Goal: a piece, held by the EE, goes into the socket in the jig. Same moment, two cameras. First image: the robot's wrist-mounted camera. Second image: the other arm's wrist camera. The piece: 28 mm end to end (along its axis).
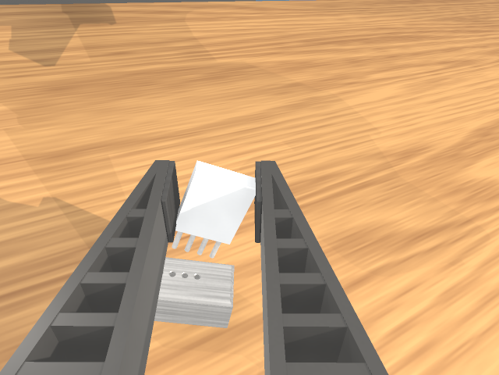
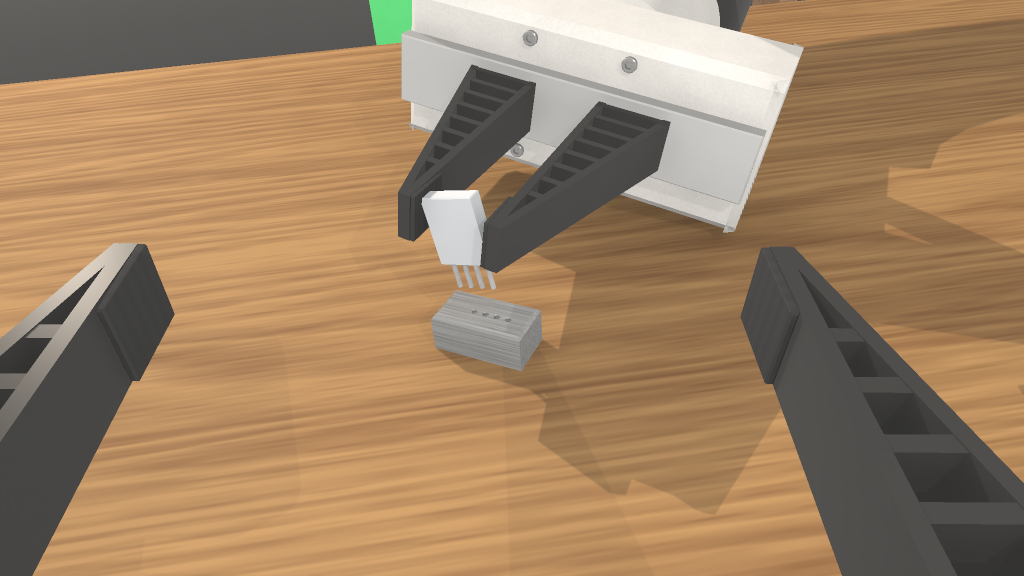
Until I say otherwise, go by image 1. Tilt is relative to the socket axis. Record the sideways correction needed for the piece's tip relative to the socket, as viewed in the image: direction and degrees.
Right, 11°

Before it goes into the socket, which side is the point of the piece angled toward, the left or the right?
It's angled toward the left.

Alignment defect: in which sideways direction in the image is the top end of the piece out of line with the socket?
Right

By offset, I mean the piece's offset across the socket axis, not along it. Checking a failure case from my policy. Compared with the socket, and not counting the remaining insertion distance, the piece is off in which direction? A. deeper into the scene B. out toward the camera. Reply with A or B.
A

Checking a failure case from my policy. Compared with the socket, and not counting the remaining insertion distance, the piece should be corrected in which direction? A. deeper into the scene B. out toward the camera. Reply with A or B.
B

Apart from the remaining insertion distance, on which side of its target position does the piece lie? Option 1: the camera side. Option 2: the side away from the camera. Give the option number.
2

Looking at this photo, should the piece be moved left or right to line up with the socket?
It should be moved left.

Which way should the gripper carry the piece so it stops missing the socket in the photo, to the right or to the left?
It should carry it to the left.

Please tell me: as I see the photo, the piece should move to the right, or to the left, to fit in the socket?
To the left
